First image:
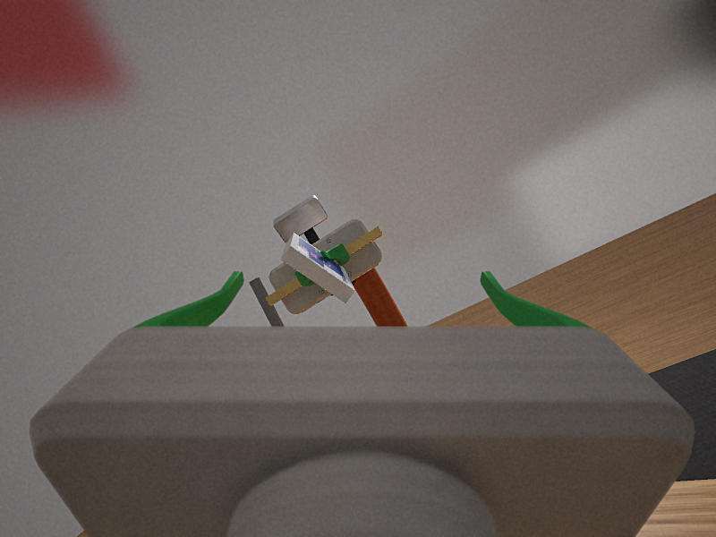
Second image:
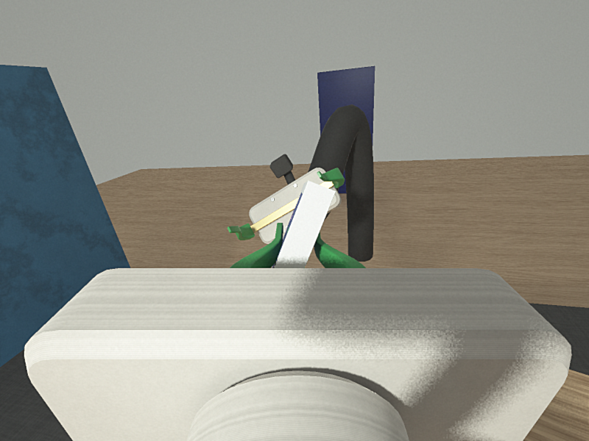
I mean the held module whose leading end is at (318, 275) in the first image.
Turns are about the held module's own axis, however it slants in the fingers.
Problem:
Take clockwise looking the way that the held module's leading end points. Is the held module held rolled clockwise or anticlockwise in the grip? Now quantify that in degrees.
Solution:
Clockwise, 21.3 degrees
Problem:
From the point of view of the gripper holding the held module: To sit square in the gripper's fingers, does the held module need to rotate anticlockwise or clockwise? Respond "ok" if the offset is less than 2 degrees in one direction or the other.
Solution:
Anticlockwise
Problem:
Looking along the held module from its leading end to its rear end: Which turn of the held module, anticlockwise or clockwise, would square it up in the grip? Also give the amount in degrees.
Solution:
Clockwise, 21.3 degrees
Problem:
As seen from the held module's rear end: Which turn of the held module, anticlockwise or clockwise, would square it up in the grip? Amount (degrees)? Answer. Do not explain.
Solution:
Anticlockwise, 21.3 degrees
